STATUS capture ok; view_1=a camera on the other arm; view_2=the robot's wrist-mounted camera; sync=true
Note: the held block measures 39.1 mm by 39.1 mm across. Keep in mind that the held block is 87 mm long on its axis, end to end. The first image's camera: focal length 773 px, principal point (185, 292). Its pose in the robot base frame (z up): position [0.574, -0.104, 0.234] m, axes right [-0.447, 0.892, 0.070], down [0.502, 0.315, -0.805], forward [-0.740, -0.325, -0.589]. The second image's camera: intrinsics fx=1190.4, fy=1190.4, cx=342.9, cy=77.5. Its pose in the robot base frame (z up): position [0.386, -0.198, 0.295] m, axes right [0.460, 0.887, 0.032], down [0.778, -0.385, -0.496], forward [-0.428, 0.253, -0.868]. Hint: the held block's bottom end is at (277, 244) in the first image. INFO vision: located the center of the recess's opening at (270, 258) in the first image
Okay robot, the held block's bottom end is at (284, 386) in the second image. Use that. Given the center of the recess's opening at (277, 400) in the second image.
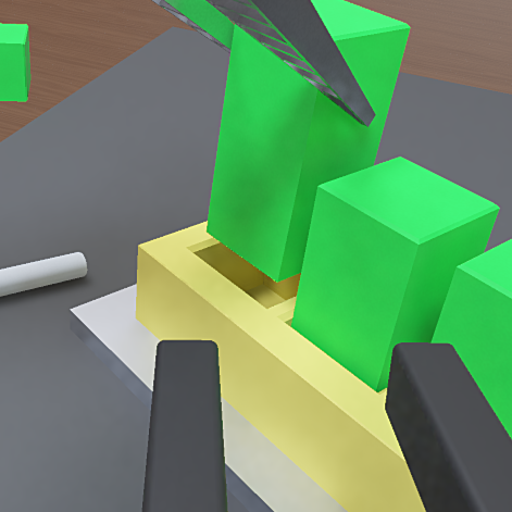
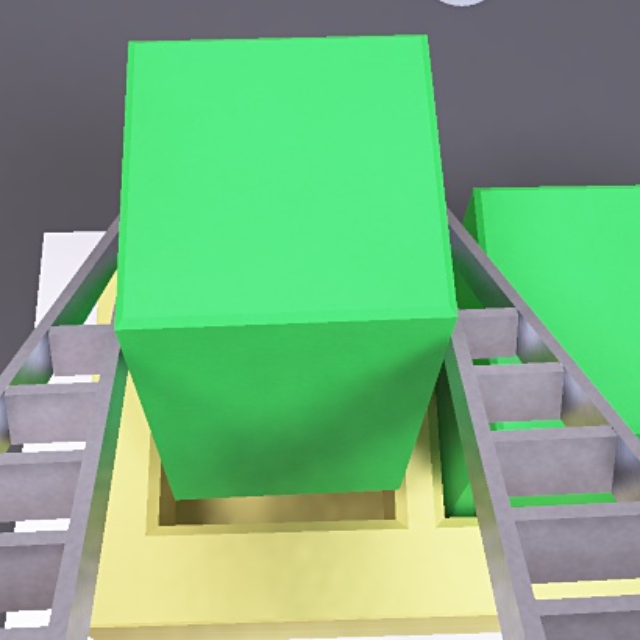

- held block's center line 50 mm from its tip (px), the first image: (302, 121)
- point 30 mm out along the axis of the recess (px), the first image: (281, 189)
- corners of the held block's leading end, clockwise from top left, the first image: (209, 234), (277, 211), (345, 254), (277, 282)
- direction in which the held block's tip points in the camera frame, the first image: [-0.10, 0.81, 0.57]
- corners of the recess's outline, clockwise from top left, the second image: (167, 293), (385, 289), (396, 517), (157, 524)
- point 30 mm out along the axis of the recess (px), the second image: (274, 353)
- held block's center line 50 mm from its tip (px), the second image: (284, 281)
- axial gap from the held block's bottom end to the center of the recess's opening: 7.0 mm
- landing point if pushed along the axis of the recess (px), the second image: (285, 396)
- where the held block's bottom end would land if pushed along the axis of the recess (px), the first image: (274, 259)

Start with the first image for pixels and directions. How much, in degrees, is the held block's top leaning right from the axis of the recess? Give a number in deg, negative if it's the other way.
+2

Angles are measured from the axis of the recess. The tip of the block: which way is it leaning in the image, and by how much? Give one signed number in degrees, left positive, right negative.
2°

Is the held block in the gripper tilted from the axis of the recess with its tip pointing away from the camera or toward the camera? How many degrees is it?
toward, 1°

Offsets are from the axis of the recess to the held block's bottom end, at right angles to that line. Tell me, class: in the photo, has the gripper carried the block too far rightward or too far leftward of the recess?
It has carried it too far rightward.

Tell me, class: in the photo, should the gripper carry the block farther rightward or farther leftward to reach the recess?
It should carry it farther leftward.

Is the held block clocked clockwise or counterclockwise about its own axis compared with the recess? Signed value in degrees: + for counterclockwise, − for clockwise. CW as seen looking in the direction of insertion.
+1

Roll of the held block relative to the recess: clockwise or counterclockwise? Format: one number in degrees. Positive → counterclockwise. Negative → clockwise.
+1
